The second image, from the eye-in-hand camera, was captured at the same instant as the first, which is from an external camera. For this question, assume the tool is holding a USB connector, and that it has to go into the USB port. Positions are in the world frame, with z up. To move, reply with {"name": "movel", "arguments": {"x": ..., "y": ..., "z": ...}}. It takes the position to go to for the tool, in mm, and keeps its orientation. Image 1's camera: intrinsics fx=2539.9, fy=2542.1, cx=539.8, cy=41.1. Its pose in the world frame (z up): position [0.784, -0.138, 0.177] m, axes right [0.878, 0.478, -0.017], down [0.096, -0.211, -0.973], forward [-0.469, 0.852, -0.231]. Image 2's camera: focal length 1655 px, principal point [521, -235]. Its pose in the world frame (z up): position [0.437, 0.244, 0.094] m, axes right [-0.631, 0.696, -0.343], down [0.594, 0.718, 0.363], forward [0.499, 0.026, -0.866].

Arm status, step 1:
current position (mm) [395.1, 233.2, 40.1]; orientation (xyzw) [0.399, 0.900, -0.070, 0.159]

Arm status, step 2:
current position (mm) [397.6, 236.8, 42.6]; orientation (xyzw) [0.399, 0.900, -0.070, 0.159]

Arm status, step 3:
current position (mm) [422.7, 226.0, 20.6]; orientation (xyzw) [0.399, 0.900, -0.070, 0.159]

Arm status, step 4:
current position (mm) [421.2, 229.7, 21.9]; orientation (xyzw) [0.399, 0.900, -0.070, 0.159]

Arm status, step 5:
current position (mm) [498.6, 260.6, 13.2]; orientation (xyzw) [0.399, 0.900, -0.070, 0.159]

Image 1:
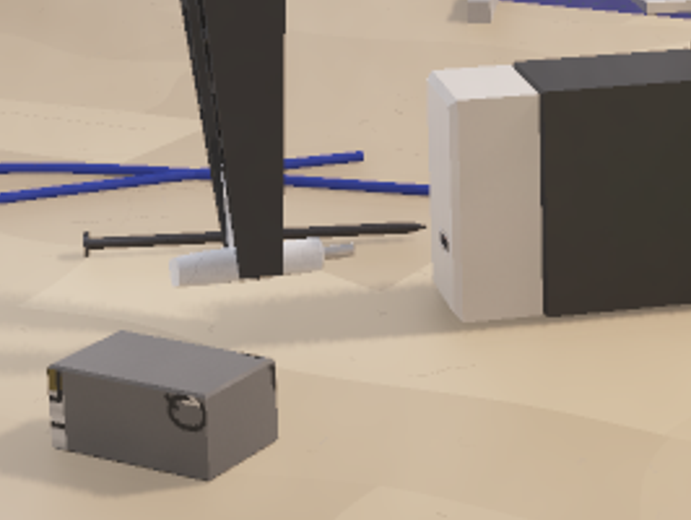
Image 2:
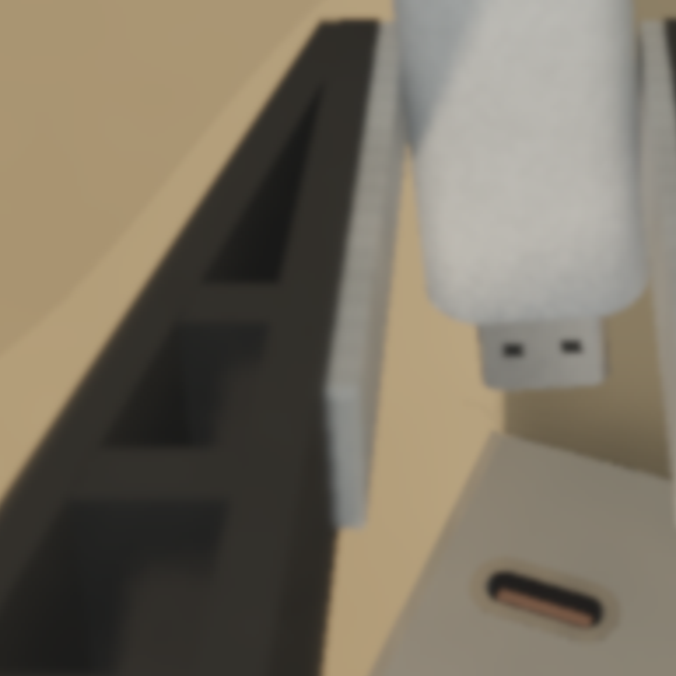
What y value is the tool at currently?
260.6
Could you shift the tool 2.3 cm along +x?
{"name": "movel", "arguments": {"x": 521.6, "y": 260.6, "z": 13.2}}
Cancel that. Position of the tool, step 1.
[395.1, 233.2, 40.1]
